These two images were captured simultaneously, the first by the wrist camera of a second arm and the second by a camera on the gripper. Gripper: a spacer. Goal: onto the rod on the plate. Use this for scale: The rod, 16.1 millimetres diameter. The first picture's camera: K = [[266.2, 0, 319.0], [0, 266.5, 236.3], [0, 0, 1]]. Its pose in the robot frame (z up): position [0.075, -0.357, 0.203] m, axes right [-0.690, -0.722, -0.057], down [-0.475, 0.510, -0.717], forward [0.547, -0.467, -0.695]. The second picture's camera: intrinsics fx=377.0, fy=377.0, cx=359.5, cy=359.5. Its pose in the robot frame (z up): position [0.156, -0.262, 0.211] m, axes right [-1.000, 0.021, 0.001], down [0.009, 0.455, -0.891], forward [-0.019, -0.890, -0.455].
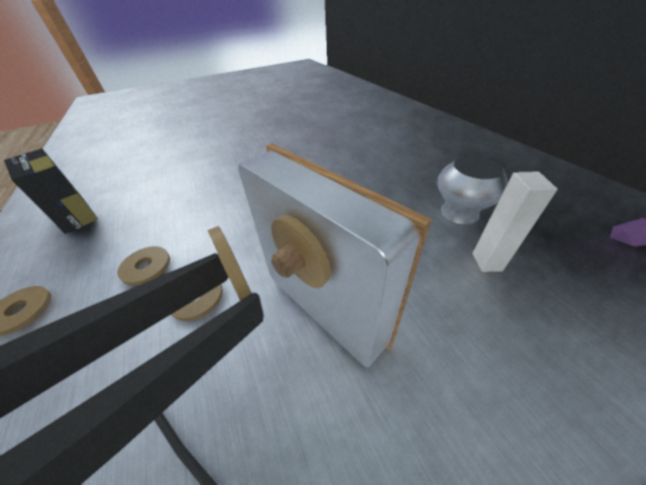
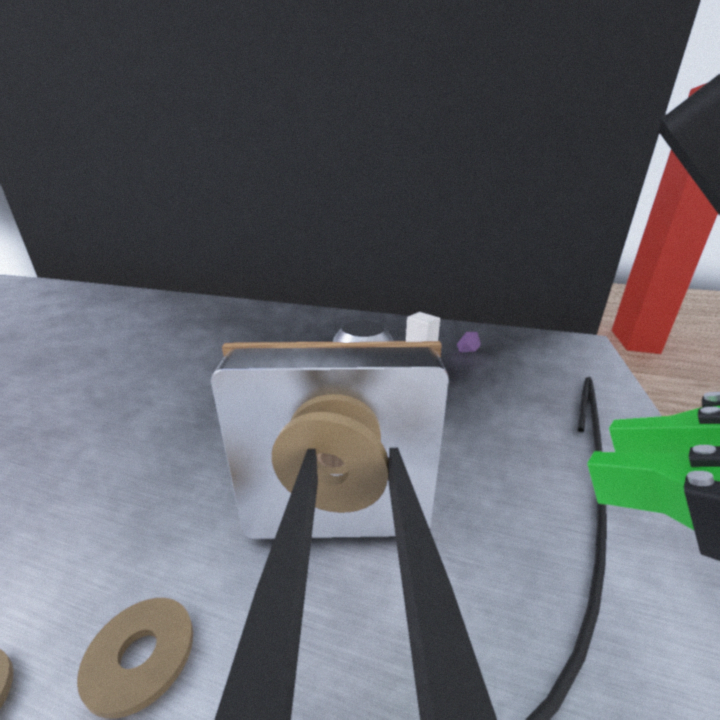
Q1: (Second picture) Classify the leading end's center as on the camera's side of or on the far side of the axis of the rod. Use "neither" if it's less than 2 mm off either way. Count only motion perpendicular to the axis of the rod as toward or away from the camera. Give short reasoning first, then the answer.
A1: The second picture: leading end at [331, 460], rod at [333, 458]
The first picture: leading end at [239, 270], rod at [277, 268]
Let g be the gap along the axis, d the offset away from the second picture's camera, and s the offset to the right in the second picture
s ≈ -0.6 mm
In the second picture it looks 0.9 mm out along the axis: 0.66 g + 0.75 d = 0.9
In the first picture it looks 15.5 mm out along the axis: 0.96 g + 0.24 d - 0.16 s = 15.5
Solving: g = 20.2 mm, d = -16.6 mm
Answer: camera's side
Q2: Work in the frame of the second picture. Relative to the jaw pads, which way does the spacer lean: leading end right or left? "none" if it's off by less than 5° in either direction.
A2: right
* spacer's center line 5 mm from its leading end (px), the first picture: [229, 275]
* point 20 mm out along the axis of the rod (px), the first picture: [247, 289]
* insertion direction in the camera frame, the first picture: [0.72, -0.51, 0.47]
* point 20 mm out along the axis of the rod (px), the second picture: [331, 489]
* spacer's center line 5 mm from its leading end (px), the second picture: [328, 468]
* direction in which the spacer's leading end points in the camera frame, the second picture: [0.19, -0.45, 0.87]
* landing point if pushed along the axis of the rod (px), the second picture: [333, 429]
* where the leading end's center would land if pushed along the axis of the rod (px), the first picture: [273, 248]
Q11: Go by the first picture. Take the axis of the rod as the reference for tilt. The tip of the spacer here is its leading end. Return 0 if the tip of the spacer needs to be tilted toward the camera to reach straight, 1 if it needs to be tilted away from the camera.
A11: 1
